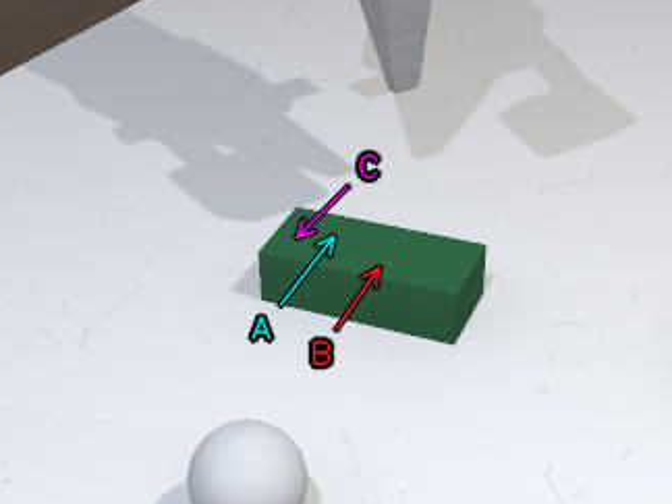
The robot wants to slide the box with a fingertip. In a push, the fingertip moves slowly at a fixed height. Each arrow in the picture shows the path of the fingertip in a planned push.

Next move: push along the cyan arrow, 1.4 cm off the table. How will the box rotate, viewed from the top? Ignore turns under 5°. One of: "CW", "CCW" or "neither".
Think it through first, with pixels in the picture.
The push goes from (280, 305) to (333, 237).
In the picture, it goes mostly up.
The center of mass is at (371, 273). Projected to the push's height, it's at (372, 269).
The push's line passes left of the center of mass.
Pushing up, left of the center of mass, turns it clockwise.
Answer: CW
